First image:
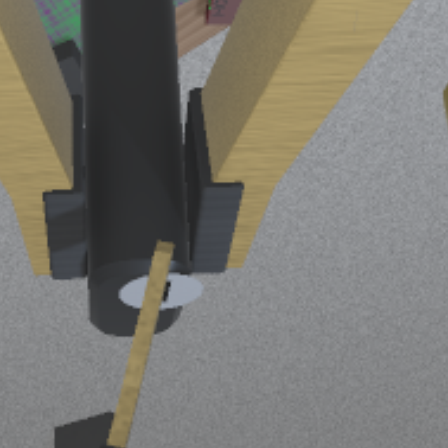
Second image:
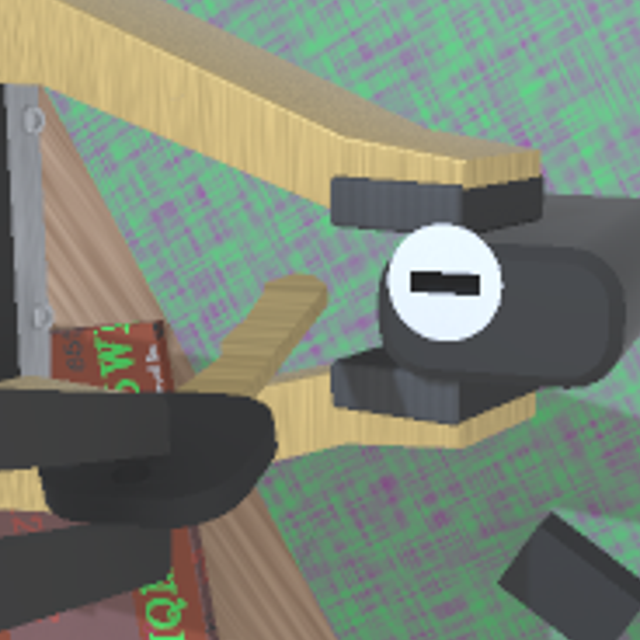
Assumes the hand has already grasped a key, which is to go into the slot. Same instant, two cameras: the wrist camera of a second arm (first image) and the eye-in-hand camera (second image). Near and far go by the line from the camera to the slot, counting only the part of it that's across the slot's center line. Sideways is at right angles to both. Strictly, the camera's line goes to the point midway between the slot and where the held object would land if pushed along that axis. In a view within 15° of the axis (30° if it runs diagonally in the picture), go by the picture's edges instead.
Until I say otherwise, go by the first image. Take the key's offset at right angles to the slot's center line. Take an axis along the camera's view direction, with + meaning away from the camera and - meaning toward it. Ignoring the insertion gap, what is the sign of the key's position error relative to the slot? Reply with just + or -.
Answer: -

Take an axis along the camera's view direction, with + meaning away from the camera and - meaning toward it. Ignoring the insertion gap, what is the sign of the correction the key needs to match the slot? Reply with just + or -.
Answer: +

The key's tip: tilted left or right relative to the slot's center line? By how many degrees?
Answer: 15.3° right

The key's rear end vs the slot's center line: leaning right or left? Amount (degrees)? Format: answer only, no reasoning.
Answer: 15.3° left
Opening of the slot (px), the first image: (161, 292)
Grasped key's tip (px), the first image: (165, 246)
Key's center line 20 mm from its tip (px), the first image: (135, 371)
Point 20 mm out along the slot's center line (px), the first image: (166, 403)
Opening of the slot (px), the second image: (444, 283)
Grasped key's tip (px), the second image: (303, 282)
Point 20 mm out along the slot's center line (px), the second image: (396, 311)
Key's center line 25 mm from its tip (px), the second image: (228, 374)
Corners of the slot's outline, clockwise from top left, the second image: (410, 270), (479, 274), (479, 296), (410, 292)
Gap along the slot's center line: 0.8 mm
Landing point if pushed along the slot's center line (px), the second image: (306, 281)
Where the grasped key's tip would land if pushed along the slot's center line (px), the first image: (165, 241)

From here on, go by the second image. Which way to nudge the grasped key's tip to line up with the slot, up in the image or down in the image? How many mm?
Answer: 7.8 mm down

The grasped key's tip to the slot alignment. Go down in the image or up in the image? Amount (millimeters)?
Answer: 7.8 mm down
